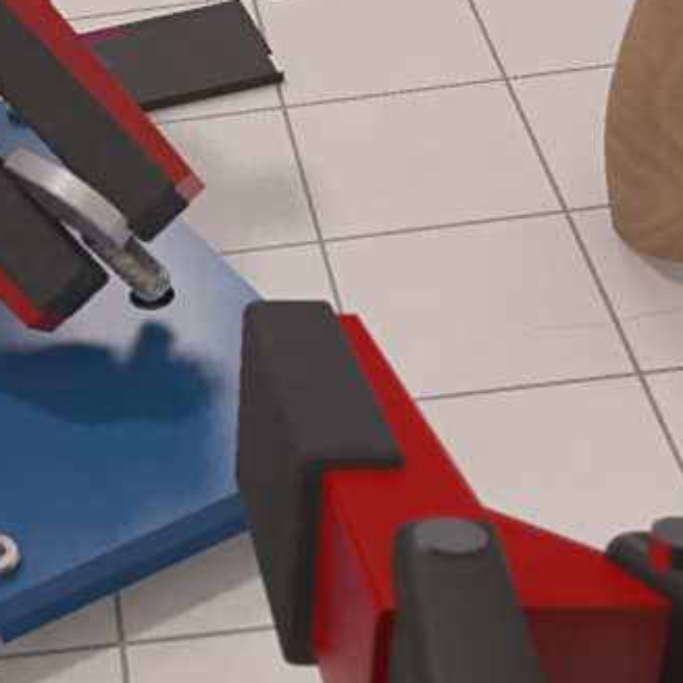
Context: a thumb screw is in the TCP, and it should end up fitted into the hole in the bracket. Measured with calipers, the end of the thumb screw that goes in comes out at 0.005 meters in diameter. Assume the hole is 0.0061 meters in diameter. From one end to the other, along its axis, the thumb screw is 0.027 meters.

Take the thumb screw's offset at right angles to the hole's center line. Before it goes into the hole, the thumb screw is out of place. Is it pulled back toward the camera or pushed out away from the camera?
Pulled back

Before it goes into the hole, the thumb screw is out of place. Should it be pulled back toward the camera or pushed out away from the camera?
Pushed out

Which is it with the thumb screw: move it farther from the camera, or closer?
Move it farther from the camera, 2.6 mm.

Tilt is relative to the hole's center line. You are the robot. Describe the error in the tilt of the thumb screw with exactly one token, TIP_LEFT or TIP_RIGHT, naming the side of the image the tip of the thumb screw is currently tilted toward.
TIP_RIGHT

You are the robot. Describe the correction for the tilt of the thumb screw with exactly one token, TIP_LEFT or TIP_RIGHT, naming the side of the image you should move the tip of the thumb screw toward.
TIP_LEFT

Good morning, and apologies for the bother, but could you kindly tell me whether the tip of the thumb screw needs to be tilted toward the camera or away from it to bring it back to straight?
Toward

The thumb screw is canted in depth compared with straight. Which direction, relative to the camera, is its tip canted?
Away from the camera
